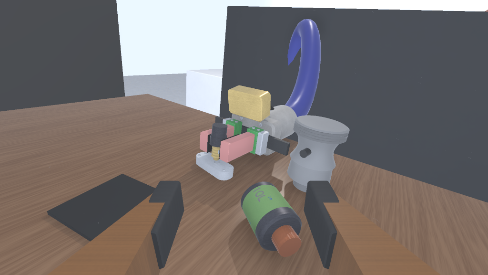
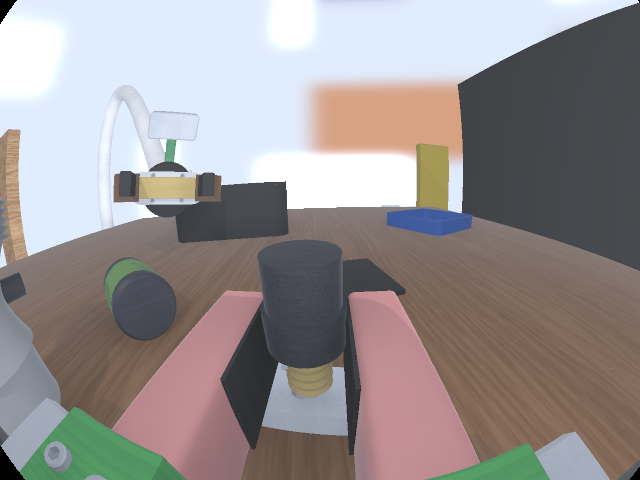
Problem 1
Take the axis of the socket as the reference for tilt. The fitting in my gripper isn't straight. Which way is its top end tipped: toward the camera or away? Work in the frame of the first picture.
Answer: Away from the camera.
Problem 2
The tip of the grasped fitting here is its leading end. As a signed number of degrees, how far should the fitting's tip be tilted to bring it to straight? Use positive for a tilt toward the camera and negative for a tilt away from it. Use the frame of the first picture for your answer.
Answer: -2°
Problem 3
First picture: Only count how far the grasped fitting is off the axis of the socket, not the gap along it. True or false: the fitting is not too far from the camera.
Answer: False
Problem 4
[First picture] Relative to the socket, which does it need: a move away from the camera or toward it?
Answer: toward
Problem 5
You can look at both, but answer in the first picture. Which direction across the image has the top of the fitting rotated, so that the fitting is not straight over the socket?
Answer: Right
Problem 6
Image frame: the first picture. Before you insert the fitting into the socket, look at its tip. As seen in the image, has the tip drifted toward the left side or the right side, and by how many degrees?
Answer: The left side, 2 degrees
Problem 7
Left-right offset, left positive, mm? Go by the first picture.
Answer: 1 mm
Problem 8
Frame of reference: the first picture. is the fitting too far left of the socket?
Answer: yes
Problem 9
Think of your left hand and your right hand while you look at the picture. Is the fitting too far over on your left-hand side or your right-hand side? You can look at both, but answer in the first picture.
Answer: It's too far over on the left-hand side.
